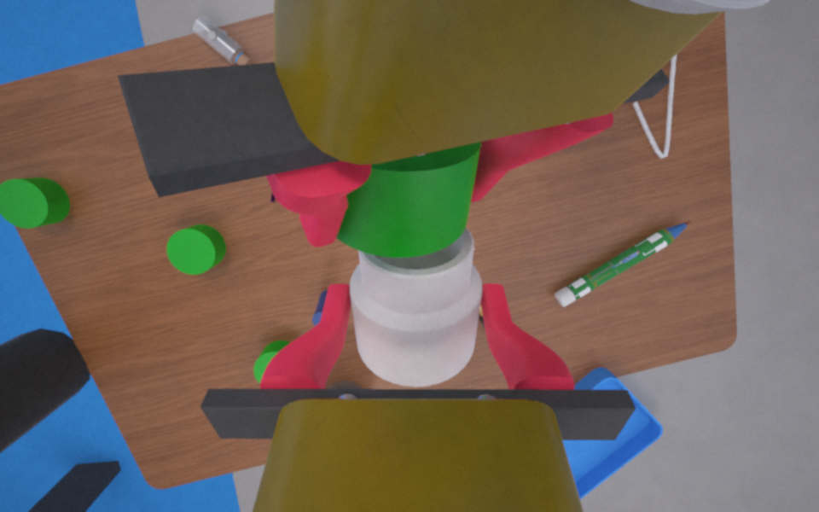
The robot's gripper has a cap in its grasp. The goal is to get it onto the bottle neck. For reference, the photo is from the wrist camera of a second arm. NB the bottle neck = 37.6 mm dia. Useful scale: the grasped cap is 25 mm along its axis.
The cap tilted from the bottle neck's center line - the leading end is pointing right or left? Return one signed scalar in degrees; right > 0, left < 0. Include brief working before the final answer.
Leading end at [396, 212]
10 mm back along its center line: [397, 183]
If it were straight, that would be at [395, 182]
The difference has a component of 2.1 px right
At about 3.54 px/mm, that's 2.1 / 3.54 = 0.6 mm
Its rear end leans asin(0.6 / 10) = 3° that way, so its leading end points left
=> -3
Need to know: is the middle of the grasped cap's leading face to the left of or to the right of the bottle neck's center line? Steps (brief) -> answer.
Leading end at [396, 212], bottle neck at [415, 238]
Gap along the axis ≈ 12.2 mm
Pushed straight on, it lands at [397, 245]
Its miss has a component of 18.6 px left
Scale that way ≈ 3.11 px/mm
Offset = 18.6 / 3.11 = 6.0 mm
=> Left
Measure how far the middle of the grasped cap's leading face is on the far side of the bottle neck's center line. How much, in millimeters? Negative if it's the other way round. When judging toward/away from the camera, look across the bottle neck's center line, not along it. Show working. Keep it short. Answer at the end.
Leading end at [396, 212], bottle neck at [415, 238]
Gap along the axis ≈ 12.2 mm
Pushed straight on, it lands at [397, 245]
Its miss has a component of 6.2 px to the near side
Scale that way ≈ 1.84 px/mm
Offset = 6.2 / 1.84 = 3.4 mm
=> -3.4
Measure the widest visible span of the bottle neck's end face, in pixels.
111
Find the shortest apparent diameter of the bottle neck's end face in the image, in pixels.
65
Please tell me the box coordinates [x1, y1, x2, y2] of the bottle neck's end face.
[360, 209, 471, 275]
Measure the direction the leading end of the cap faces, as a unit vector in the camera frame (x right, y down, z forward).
[-0.05, 0.77, 0.64]
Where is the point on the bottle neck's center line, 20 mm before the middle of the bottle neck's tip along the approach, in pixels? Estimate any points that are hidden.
[416, 183]
